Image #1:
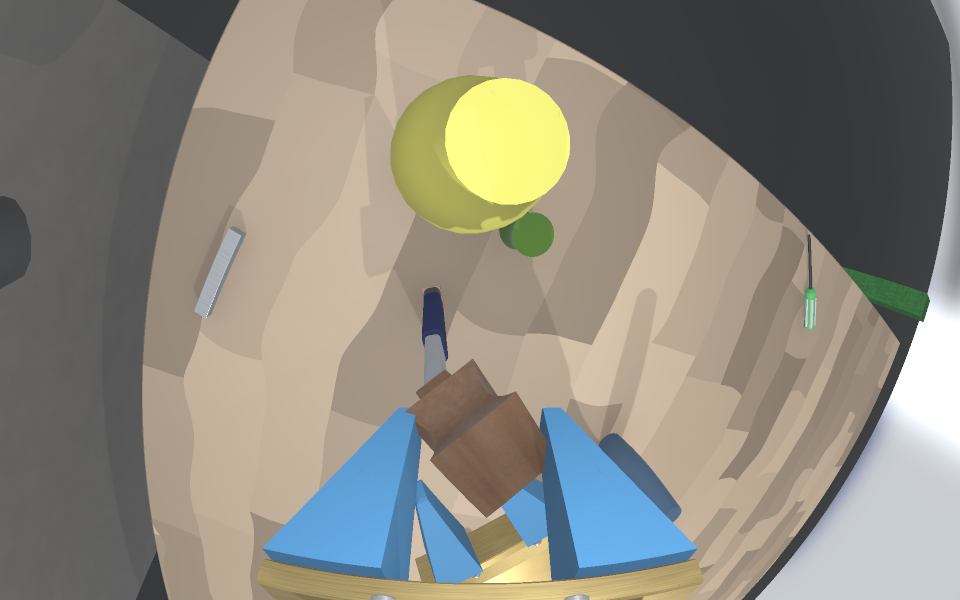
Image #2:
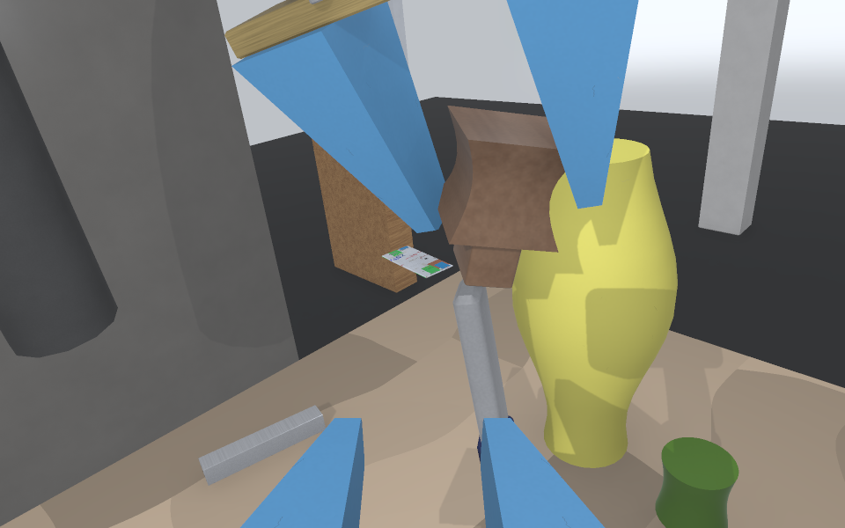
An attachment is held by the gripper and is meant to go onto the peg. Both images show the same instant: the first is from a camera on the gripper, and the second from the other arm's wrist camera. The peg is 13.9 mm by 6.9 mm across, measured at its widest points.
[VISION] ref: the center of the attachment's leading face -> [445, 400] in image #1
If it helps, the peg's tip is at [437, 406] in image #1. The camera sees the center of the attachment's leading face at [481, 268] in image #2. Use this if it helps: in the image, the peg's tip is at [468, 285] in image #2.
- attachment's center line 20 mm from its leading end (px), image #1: [471, 429]
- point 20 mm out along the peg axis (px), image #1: [439, 442]
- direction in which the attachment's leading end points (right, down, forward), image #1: [-0.44, -0.20, 0.88]
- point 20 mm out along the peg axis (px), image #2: [454, 212]
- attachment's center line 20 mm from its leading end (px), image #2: [496, 196]
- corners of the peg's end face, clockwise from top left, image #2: [464, 276], [477, 275], [471, 294], [458, 295]
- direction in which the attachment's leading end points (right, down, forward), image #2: [-0.14, 0.87, 0.47]
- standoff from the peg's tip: 2.9 mm
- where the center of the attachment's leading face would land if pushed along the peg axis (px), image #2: [482, 278]
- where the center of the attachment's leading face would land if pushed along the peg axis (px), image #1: [445, 395]
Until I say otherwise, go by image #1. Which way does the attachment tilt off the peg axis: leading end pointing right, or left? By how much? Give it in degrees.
19 degrees left
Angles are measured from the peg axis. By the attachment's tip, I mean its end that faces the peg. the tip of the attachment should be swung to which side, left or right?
right
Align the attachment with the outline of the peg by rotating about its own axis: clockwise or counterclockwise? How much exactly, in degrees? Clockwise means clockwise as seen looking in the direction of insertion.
19 degrees clockwise
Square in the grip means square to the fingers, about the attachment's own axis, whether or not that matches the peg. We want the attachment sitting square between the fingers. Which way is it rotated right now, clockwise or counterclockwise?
Right now it's rotated counterclockwise, by 31°.
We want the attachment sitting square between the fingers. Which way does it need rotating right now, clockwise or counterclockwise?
It needs rotating clockwise, by 31°.
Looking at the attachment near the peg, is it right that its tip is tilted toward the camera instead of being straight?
No
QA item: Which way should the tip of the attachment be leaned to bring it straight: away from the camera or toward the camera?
The tip should be leaned 4° toward the camera.
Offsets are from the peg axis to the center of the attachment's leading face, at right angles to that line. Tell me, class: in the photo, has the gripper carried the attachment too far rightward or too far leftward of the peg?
It has carried it too far rightward.
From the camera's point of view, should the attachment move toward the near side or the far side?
Toward the far side.
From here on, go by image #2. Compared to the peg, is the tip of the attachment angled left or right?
Left.
